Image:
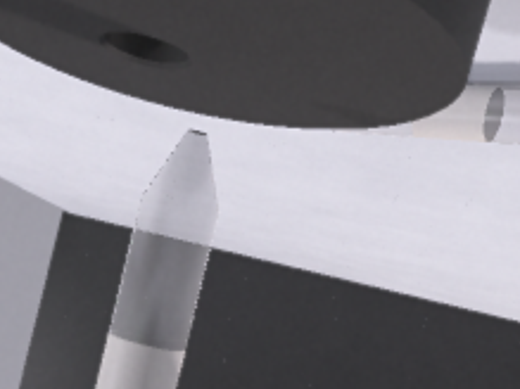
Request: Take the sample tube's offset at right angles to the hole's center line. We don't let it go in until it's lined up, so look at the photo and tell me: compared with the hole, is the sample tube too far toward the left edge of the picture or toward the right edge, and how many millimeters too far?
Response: Toward the right edge, 10.8 mm

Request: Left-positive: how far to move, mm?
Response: 10.8 mm

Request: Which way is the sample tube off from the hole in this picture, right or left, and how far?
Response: Right, 10.8 mm

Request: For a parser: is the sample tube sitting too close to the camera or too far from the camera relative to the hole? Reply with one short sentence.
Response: It is too far from the camera.

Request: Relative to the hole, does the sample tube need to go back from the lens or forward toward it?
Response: Forward toward the lens, 2.7 mm.

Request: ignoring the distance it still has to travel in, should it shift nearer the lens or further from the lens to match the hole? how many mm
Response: nearer the lens, 2.7 mm
